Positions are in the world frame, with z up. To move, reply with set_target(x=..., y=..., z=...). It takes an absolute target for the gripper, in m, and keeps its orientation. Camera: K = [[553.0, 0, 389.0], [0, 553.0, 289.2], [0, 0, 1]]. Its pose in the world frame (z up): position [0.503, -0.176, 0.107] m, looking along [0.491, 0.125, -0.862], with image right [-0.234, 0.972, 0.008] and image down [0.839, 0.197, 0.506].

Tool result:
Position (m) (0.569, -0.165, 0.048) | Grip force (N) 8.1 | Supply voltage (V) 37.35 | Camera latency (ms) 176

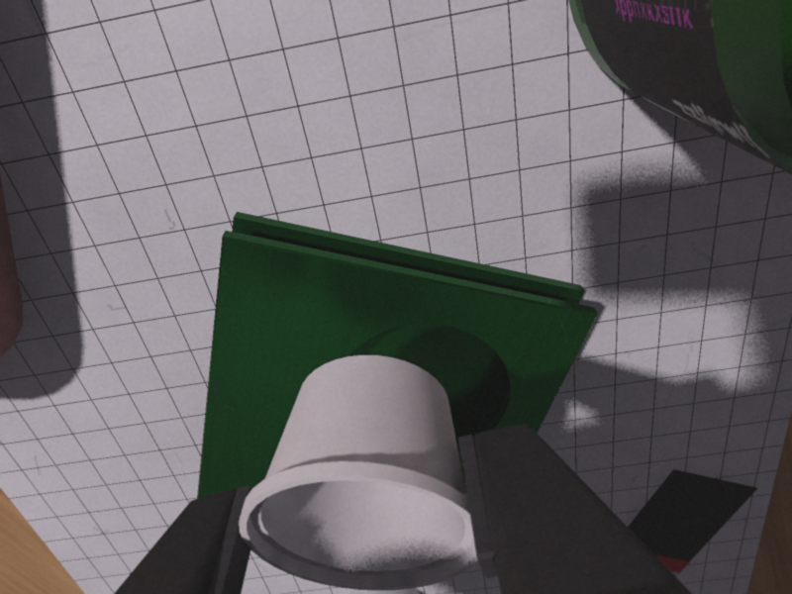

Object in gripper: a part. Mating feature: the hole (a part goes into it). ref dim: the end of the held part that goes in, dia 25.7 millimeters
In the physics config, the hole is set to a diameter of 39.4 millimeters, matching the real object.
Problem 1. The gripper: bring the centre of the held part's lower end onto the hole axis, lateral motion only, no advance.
set_target(x=0.584, y=-0.151, z=0.048)
